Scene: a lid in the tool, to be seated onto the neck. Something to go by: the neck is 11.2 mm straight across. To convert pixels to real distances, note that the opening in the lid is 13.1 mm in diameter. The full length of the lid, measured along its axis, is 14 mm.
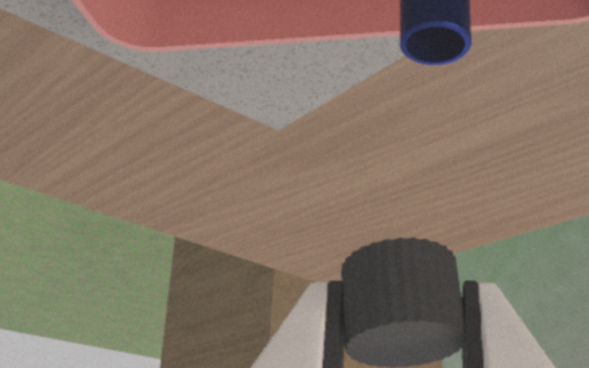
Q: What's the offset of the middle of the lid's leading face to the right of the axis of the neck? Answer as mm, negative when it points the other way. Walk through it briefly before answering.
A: Leading end at (398, 266), neck at (435, 45)
Gap along the axis ≈ 30.8 mm
Pushed straight on, it lands at (399, 98)
Its miss has a component of 36.6 px to the left
Scale that way ≈ 6.09 px/mm
Offset = 36.6 / 6.09 = 6.0 mm
Answer: -6.0

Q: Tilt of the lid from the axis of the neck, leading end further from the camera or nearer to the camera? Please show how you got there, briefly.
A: Leading end at (398, 266)
10 mm back along its center line: (404, 324)
If it were straight, that would be at (398, 327)
The difference has a component of 2.4 px nearer to the camera
At about 1.71 px/mm, that's 2.4 / 1.71 = 1.4 mm
Its rear end leans asin(1.4 / 10) = 8° that way, so its leading end points further from the camera
Answer: further

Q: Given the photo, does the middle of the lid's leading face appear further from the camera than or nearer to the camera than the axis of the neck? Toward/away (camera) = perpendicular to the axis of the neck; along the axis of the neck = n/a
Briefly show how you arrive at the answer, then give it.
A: Leading end at (398, 266), neck at (435, 45)
Gap along the axis ≈ 30.8 mm
Pushed straight on, it lands at (399, 98)
Its miss has a component of 53.0 px further from the camera
Scale that way ≈ 3.49 px/mm
Offset = 53.0 / 3.49 = 15.2 mm
Answer: further

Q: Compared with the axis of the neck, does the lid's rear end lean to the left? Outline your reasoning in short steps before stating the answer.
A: Leading end at (398, 266)
10 mm back along its center line: (404, 324)
If it were straight, that would be at (398, 327)
The difference has a component of 5.7 px to the right
At about 6.52 px/mm, that's 5.7 / 6.52 = 0.9 mm
Its rear end leans asin(0.9 / 10) = 5° that way, so its leading end points to the left
Answer: no
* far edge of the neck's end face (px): (434, 66)
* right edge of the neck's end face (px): (471, 44)
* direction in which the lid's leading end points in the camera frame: [-0.08, -0.87, 0.49]
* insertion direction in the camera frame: [0.00, -0.93, 0.36]
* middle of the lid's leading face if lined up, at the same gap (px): (438, 229)
